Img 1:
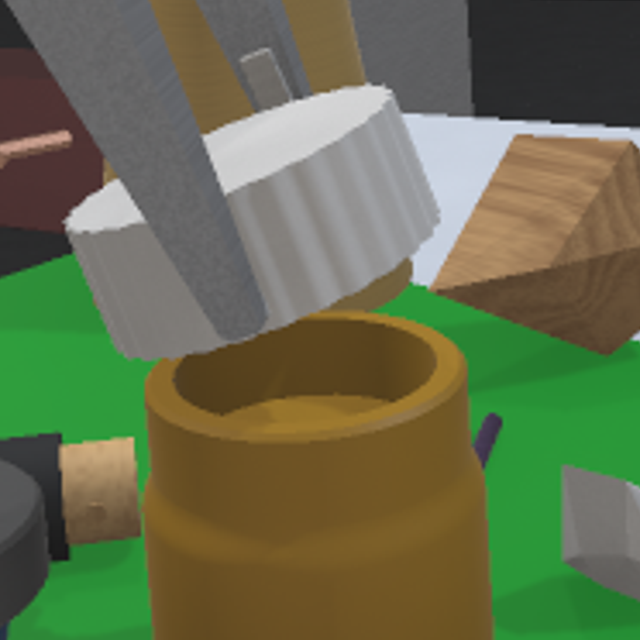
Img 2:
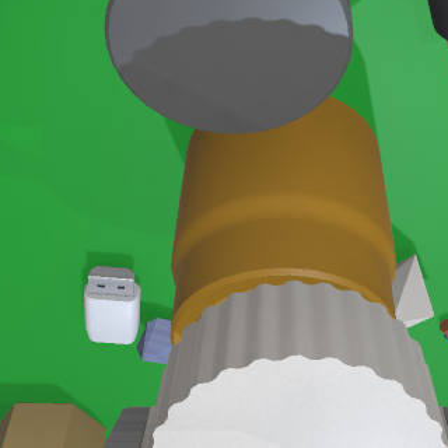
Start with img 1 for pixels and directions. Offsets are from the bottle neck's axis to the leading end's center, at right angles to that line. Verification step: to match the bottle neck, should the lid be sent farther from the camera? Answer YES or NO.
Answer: NO
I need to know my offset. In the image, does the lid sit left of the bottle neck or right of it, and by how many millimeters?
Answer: Left of it, 3.2 mm
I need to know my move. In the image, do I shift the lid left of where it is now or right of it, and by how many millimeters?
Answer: Right of it, 3.2 mm
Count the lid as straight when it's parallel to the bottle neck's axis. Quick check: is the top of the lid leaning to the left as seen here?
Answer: Yes.
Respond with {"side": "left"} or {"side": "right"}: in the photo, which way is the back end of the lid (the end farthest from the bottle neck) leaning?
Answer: {"side": "left"}
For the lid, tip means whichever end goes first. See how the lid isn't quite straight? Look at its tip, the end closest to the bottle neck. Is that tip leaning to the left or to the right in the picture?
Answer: Right
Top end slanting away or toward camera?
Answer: away
